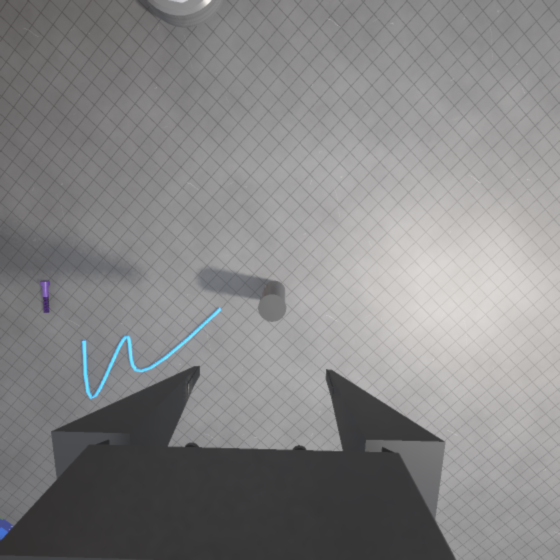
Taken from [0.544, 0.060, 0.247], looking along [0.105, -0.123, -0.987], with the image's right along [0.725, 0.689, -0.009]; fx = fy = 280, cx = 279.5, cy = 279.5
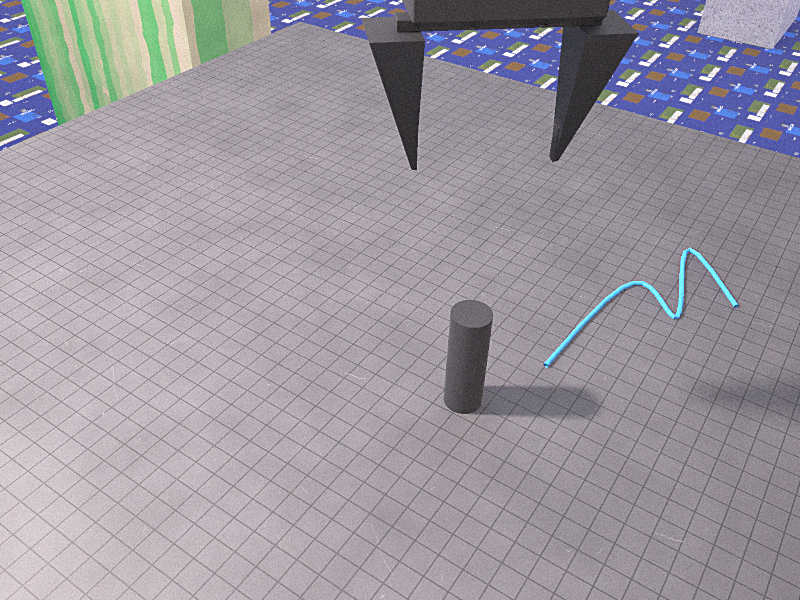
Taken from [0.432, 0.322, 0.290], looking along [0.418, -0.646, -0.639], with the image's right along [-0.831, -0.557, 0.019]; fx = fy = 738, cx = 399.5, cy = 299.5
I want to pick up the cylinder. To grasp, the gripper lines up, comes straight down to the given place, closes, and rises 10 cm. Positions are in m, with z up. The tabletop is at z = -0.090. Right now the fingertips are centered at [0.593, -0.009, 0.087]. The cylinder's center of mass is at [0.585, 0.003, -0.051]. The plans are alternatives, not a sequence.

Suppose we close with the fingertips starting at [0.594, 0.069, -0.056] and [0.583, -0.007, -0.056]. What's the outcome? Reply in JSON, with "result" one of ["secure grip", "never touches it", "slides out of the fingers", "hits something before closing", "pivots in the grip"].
{"result": "hits something before closing"}

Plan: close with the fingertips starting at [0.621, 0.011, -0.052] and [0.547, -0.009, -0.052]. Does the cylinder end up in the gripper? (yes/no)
yes

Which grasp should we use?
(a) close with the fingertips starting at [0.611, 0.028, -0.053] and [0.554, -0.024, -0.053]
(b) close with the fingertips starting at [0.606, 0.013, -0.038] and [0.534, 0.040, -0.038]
(a)

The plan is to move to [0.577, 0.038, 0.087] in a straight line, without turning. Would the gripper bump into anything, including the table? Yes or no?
No

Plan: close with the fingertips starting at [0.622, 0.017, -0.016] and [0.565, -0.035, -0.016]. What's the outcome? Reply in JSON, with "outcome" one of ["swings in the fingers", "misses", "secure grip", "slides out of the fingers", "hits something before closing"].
{"outcome": "slides out of the fingers"}

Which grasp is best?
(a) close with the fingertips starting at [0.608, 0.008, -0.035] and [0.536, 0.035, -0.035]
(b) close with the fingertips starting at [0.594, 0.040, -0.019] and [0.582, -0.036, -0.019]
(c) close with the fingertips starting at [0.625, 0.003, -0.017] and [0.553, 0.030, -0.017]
(b)

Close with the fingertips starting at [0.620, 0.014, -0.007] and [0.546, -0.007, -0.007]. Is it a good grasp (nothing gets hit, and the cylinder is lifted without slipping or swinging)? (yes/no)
no

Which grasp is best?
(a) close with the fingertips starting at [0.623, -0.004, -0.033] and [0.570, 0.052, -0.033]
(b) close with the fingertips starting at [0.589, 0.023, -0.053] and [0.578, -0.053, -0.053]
(b)
